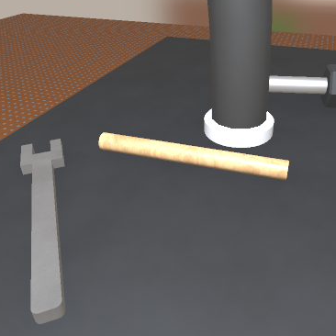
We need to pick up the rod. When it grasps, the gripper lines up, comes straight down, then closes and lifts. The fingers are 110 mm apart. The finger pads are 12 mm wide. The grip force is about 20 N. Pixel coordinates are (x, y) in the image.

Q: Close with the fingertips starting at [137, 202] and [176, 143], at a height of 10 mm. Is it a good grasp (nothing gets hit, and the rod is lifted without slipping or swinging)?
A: Yes.
